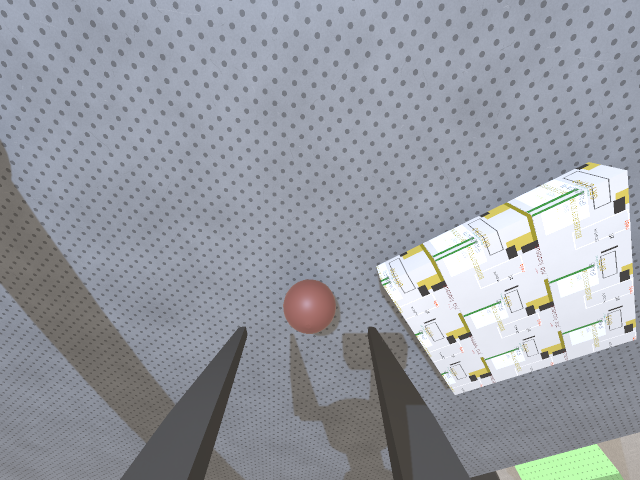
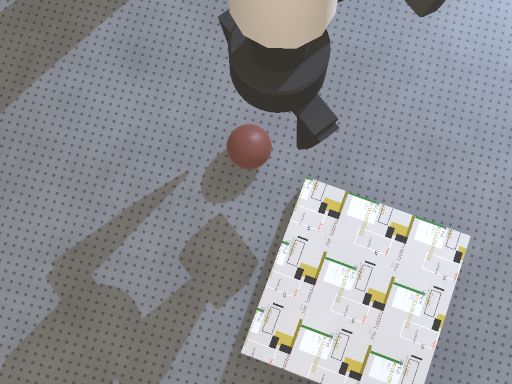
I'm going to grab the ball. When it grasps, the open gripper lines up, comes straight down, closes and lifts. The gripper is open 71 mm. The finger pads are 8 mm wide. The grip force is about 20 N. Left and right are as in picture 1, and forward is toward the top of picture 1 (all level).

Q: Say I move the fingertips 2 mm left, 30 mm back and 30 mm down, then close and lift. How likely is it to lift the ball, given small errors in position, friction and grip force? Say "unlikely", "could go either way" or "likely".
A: unlikely

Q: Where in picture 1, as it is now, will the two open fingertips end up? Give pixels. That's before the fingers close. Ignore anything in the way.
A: (260, 326) and (354, 326)

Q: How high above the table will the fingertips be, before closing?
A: 40 mm
